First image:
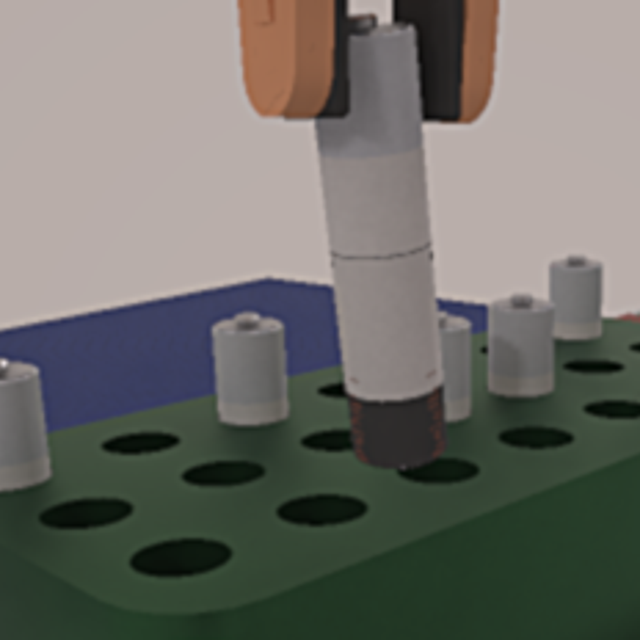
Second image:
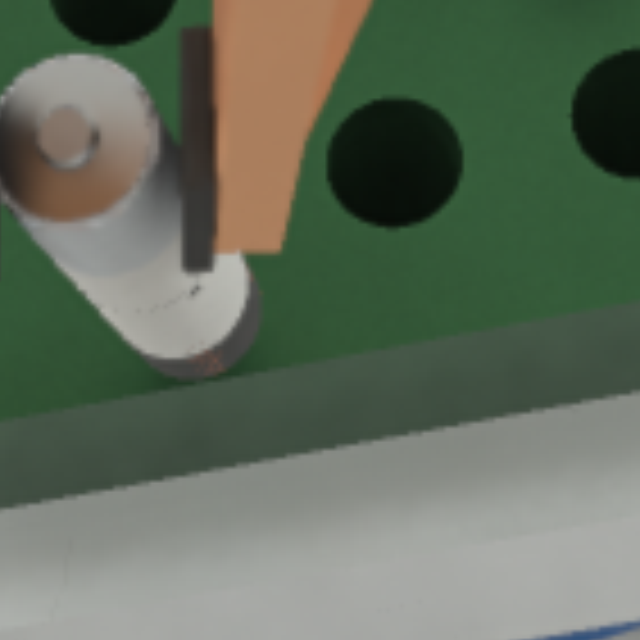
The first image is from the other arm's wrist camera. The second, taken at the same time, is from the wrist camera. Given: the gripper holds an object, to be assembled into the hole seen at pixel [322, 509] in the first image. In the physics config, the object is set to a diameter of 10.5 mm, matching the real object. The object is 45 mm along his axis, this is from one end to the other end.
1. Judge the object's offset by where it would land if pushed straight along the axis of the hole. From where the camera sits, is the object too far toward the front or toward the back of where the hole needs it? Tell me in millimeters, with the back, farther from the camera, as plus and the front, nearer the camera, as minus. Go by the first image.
-7.8 mm

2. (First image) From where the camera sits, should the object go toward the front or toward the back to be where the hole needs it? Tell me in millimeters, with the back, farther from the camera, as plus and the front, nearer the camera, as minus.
+7.8 mm

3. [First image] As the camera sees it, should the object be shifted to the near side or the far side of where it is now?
the far side

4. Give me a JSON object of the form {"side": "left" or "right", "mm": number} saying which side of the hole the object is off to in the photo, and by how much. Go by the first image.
{"side": "right", "mm": 9.3}

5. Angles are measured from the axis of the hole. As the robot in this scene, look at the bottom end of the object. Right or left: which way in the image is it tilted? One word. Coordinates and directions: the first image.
right

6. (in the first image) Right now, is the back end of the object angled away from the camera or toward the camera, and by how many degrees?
Toward the camera, 6 degrees
